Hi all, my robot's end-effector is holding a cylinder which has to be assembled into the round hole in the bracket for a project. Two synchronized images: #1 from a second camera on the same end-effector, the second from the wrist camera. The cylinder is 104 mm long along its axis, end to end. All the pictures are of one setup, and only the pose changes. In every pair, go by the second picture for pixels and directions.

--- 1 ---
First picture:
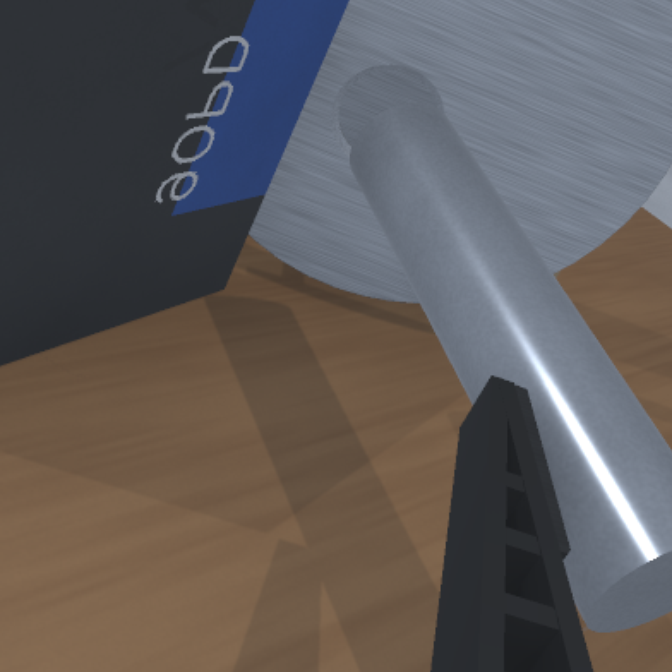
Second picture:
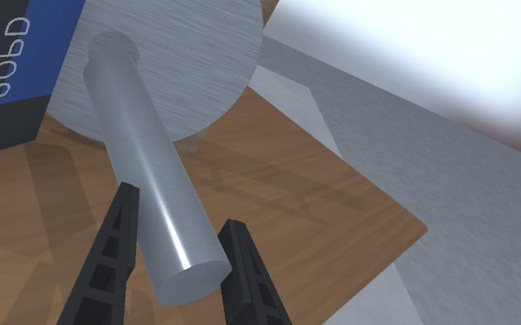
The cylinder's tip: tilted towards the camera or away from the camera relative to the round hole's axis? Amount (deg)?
towards, 10.7 degrees
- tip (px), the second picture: [109, 71]
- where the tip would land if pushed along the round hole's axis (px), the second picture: [114, 48]

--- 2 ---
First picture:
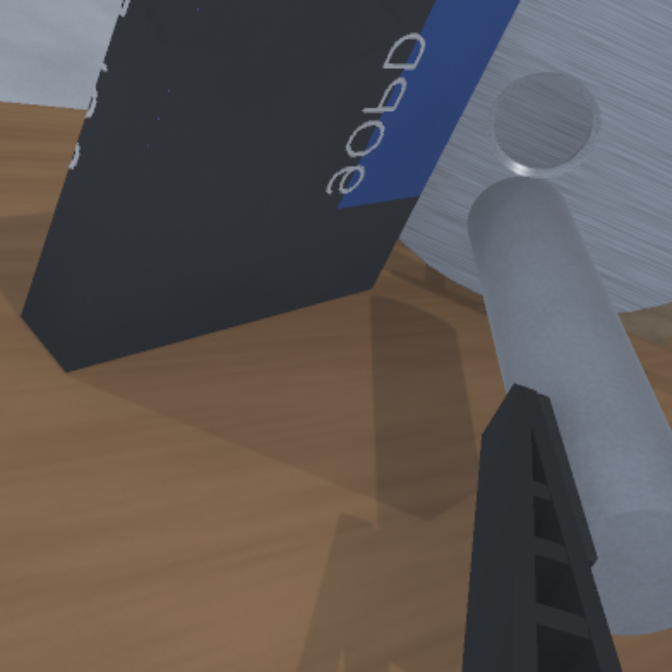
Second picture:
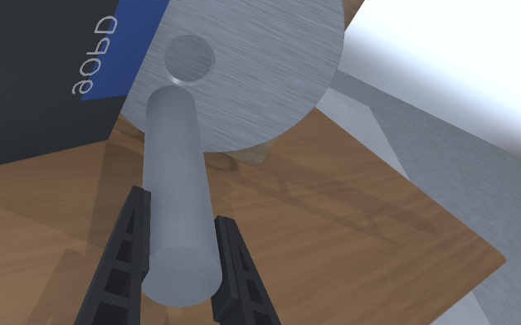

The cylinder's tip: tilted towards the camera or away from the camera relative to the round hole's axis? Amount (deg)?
towards, 1.6 degrees
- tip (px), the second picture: [171, 107]
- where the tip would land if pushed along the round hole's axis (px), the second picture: [174, 87]
